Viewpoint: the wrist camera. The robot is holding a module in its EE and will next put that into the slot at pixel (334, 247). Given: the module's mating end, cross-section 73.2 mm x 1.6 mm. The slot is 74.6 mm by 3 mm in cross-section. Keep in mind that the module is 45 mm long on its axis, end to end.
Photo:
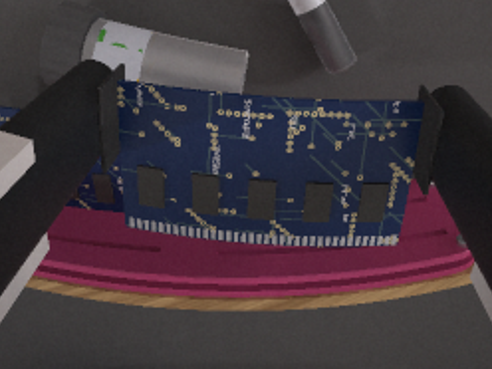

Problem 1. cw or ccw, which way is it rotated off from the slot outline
cw
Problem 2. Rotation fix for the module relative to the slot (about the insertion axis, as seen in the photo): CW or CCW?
CCW
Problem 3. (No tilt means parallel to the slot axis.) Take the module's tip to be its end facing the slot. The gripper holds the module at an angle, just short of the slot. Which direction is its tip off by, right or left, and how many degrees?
Left, 6.2 degrees
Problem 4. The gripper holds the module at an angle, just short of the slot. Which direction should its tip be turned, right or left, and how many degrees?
Right, 6.2 degrees
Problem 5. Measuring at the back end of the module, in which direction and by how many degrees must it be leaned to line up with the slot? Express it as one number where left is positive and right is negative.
+6.2°
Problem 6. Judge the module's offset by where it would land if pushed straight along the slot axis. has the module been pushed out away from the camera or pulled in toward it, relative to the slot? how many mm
pulled in toward the camera, 21 mm
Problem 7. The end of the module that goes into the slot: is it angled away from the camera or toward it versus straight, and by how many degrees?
Away from the camera, 1.7°
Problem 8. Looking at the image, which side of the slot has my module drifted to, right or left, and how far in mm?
Left, 21 mm
